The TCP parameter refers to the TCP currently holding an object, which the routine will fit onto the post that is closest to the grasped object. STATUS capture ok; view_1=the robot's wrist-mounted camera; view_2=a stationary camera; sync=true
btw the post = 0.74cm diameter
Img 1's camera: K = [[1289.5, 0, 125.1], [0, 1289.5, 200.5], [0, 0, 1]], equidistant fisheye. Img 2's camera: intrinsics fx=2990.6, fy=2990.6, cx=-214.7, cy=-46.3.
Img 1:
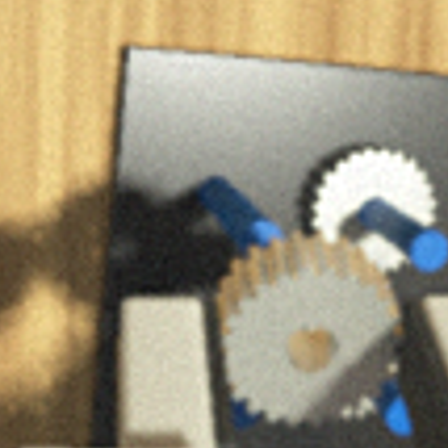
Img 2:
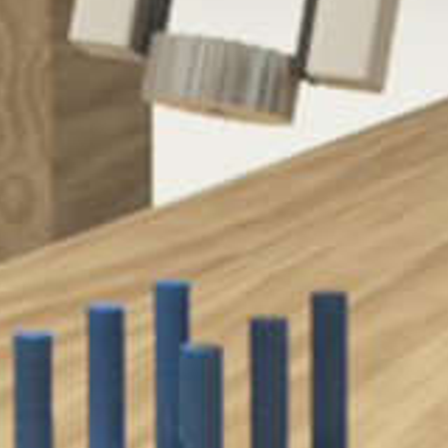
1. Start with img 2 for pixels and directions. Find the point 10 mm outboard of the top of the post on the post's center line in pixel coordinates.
x=201, y=290
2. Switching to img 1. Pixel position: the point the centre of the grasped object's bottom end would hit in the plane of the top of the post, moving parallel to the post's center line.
x=246, y=245
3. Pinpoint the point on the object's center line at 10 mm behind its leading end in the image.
x=310, y=346
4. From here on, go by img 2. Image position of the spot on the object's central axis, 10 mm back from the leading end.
x=227, y=54
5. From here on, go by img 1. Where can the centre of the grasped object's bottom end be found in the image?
x=302, y=309
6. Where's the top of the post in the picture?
x=261, y=241
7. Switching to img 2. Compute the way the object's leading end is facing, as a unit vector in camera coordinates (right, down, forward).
[-0.19, 0.97, -0.14]
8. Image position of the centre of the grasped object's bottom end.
x=217, y=111
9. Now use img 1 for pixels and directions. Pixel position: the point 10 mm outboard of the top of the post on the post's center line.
x=274, y=254
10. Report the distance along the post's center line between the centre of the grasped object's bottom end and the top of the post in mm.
41.4 mm
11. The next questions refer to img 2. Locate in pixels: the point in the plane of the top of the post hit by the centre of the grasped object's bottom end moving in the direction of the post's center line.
x=219, y=347
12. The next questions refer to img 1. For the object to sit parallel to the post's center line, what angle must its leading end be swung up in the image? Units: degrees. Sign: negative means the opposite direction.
-15
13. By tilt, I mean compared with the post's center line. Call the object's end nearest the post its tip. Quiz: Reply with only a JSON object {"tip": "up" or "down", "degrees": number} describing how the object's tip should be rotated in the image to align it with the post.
{"tip": "down", "degrees": 15}
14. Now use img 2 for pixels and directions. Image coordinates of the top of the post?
x=202, y=347
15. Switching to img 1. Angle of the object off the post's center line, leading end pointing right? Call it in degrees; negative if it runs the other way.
+6
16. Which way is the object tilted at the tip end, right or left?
Right
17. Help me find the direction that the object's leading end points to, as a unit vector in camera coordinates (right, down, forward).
[0.00, -0.44, 0.90]
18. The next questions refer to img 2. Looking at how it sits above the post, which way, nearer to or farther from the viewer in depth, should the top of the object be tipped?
Toward the viewer
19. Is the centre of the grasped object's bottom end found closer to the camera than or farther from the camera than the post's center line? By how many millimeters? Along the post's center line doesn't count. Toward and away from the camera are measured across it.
0.1 mm closer
